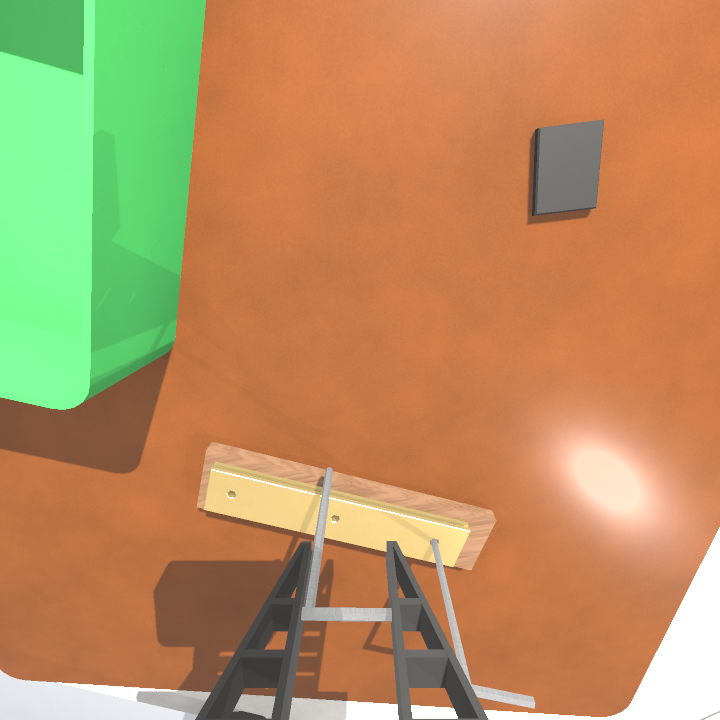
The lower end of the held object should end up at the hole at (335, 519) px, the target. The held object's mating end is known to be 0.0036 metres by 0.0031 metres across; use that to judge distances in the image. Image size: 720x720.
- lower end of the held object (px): (329, 470)
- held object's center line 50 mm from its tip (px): (316, 558)
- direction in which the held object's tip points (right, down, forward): [0.01, -0.33, 0.94]
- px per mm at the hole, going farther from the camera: 1.6
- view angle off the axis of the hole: 42°
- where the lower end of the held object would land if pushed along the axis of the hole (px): (330, 466)
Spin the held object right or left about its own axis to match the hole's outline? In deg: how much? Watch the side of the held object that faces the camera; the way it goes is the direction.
Unclear from this view: somewhere between 5° right and 47° right. I'd look again from closer, or from another side.
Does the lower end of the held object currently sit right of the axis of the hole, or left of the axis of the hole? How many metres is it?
left, 0.0057 m
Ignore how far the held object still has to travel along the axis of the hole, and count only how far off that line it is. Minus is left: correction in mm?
5.7 mm
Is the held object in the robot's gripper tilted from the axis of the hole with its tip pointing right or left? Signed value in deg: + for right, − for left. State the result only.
0
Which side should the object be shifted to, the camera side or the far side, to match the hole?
The far side, 31.0 mm.
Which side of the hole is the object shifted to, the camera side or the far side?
The camera side, 31.0 mm.
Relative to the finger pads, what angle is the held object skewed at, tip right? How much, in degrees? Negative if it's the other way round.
1
